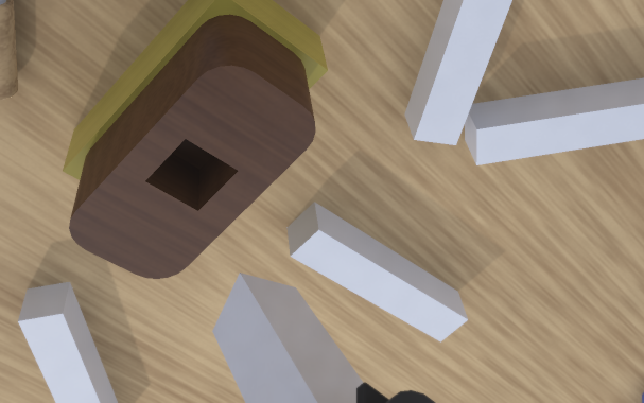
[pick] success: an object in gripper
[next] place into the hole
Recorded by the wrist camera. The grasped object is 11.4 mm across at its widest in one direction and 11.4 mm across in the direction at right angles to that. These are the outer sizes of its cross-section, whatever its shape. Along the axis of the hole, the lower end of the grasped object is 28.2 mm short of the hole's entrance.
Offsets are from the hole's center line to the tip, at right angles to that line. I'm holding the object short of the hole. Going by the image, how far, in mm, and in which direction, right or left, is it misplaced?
11.5 mm, right
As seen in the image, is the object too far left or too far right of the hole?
Too far right
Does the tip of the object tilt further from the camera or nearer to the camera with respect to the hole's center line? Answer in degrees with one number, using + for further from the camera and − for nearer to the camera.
+17
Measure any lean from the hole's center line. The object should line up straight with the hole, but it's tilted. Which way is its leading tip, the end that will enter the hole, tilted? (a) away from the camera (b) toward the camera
a
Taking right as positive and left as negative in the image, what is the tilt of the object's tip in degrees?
-14°
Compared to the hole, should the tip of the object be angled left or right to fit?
Right.
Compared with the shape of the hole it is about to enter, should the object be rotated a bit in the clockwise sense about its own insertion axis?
Yes
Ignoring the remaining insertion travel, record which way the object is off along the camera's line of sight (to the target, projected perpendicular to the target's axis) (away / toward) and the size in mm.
Away, 8.2 mm
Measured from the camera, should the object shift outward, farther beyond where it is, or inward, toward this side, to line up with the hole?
Inward
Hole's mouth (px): (192, 176)
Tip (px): (254, 308)
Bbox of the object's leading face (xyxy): [212, 272, 295, 343]
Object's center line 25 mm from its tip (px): (302, 391)
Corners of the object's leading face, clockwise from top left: (239, 272), (295, 287), (269, 343), (212, 331)
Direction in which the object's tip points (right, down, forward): [-0.42, -0.24, 0.88]
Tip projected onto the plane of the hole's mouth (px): (249, 205)
